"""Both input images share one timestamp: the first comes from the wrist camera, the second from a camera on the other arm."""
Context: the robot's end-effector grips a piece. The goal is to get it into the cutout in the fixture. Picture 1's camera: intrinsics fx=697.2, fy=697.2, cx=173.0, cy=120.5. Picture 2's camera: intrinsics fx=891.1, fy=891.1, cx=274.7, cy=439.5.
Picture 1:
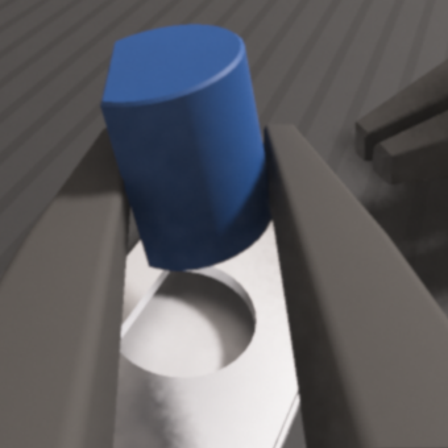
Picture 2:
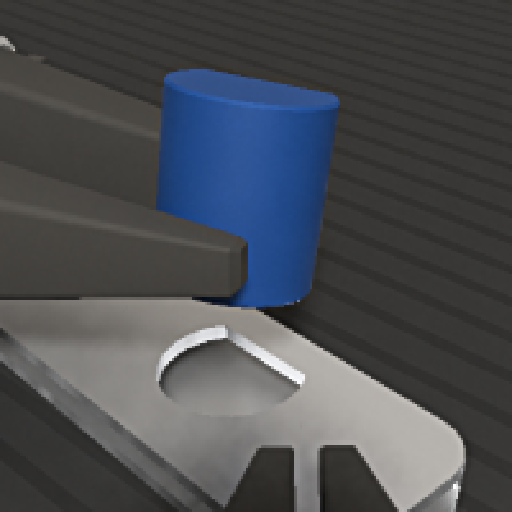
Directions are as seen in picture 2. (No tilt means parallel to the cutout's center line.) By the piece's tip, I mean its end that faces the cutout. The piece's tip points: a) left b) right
a
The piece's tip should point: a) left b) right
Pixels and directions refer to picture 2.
b
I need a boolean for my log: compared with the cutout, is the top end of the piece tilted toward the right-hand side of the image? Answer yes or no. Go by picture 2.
yes
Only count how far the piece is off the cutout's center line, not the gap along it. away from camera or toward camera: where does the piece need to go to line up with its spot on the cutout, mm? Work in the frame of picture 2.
away from camera, 4 mm
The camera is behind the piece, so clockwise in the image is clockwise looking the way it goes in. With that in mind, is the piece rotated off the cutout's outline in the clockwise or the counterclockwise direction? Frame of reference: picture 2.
It's rotated off in the counterclockwise direction.
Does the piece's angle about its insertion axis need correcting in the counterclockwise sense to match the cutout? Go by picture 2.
No.
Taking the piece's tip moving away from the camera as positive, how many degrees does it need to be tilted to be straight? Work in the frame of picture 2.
11°
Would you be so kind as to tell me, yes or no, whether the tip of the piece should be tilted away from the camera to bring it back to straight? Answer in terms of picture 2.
Yes
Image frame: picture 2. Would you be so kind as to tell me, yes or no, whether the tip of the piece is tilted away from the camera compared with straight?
No
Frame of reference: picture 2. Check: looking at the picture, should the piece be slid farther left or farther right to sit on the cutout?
Farther left
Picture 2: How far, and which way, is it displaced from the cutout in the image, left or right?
2 mm right
